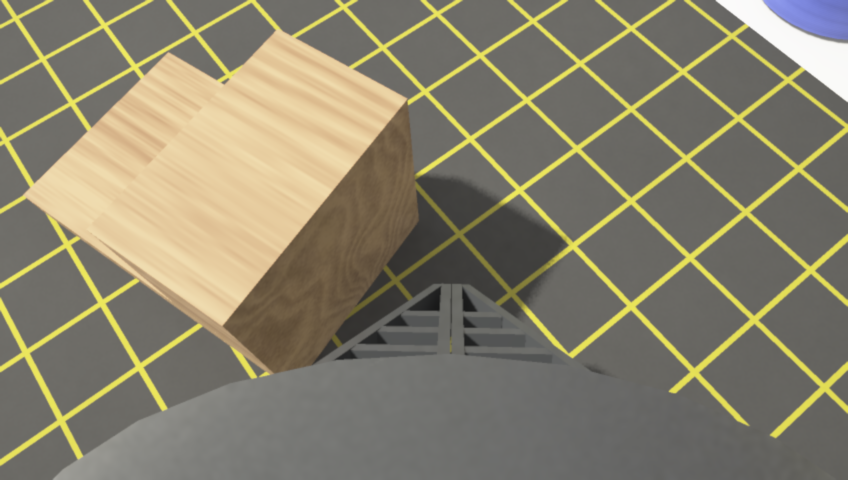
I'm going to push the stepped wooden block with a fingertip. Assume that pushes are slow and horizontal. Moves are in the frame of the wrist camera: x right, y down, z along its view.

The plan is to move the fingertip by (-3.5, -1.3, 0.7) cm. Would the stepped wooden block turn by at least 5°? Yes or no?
Yes

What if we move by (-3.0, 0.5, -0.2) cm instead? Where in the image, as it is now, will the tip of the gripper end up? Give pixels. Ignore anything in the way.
(278, 343)

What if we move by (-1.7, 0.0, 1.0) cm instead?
(360, 306)

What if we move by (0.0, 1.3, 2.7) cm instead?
(445, 359)
